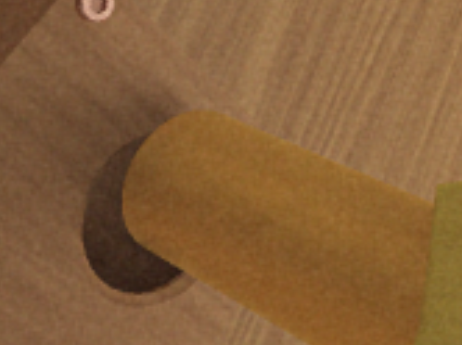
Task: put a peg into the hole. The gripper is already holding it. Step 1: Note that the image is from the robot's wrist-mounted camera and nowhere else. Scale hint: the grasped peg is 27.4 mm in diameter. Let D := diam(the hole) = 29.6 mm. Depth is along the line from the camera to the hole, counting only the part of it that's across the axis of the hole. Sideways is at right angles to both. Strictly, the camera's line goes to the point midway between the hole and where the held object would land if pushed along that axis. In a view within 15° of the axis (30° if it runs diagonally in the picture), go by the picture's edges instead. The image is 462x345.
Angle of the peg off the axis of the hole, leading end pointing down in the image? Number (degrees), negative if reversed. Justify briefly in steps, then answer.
Leading end at x=188, y=181
50 mm back along its center line: x=377, y=276
If it were straight, that would be at x=376, y=233
The difference has a component of 41.3 px down in the image
At about 6.67 px/mm, that's 41.3 / 6.67 = 6.2 mm
Its back end leans asin(6.2 / 50) = 7° that way, so its leading end points up in the image
So: -7
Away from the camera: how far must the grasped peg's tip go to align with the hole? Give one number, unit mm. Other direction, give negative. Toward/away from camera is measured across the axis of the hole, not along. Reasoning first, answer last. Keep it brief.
Leading end at x=188, y=181, hole at x=159, y=217
Gap along the axis ≈ 9.4 mm
Pushed straight in, it lands at x=159, y=173
Its miss has a component of 14.8 px towards the camera
Scale that way ≈ 4.4 px/mm
Offset = 14.8 / 4.4 = 3.4 mm
So: 3.4
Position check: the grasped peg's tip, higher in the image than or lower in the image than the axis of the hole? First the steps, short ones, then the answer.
Leading end at x=188, y=181, hole at x=159, y=217
Gap along the axis ≈ 9.4 mm
Pushed straight in, it lands at x=159, y=173
Its miss has a component of 42.6 px up in the image
Scale that way ≈ 5.45 px/mm
Offset = 42.6 / 5.45 = 7.8 mm
So: higher
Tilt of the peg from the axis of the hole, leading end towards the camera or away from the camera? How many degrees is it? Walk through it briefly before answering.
If it were straight, the peg would be seen about 36° from end-on
It's seen about 41° from end-on
Its back end leans 41 - 36 = 5° away from the camera, so its leading end points towards the camera
So: towards, 5°
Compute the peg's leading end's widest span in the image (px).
154 px
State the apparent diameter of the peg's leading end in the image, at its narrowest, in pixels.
112 px
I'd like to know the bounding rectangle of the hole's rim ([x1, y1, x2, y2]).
[87, 140, 223, 295]
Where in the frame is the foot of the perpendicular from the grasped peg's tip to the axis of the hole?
x=187, y=227
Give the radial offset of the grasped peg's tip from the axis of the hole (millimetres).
8.5 mm
